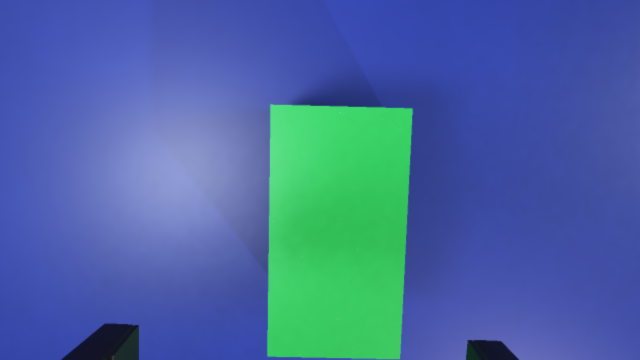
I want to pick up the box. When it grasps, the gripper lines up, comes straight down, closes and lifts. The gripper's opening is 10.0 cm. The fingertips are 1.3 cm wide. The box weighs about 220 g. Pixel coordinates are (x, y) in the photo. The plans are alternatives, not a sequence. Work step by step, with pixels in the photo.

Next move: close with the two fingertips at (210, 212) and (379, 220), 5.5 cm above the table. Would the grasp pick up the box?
Way in: a finger hits the box at (393, 226).
Answer: No

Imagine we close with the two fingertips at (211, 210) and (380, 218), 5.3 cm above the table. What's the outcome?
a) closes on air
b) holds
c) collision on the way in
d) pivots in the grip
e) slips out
Way in: a finger hits the box at (394, 224).
Answer: c
